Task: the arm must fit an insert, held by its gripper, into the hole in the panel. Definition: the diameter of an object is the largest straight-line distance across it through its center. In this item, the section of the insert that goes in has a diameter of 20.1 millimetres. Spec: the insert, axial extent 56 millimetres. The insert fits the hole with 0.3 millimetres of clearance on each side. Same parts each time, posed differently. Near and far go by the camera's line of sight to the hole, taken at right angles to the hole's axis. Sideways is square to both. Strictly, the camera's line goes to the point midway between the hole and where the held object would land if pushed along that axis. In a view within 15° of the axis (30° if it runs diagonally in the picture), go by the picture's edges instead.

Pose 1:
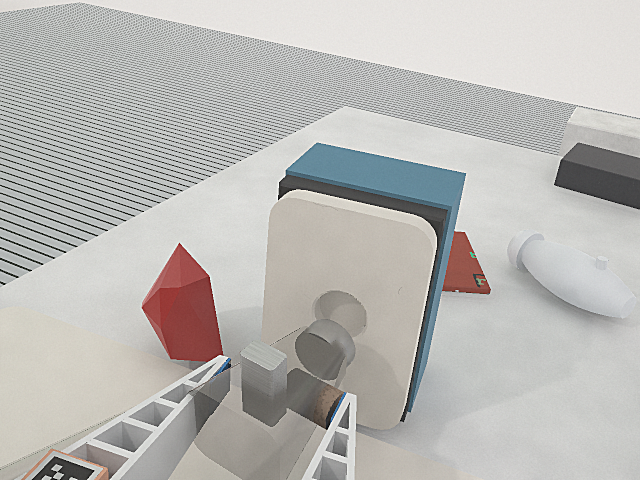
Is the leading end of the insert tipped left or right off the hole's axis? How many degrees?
right, 12 degrees

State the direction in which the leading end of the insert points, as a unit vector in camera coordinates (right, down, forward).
[0.55, -0.45, 0.70]

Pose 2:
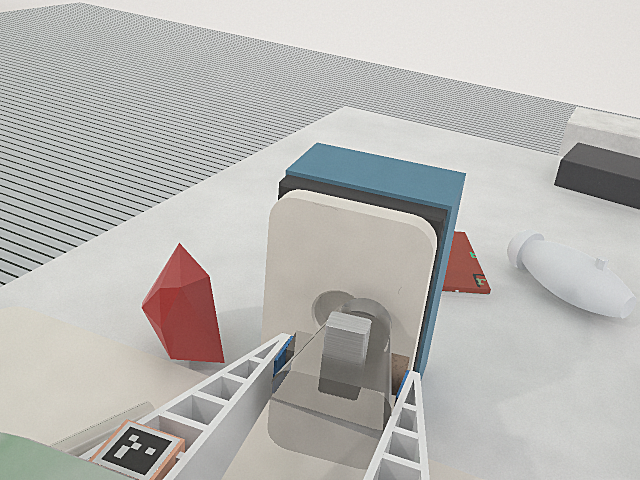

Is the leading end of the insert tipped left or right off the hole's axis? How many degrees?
left, 4 degrees

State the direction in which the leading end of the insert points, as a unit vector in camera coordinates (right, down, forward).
[0.25, -0.42, 0.87]
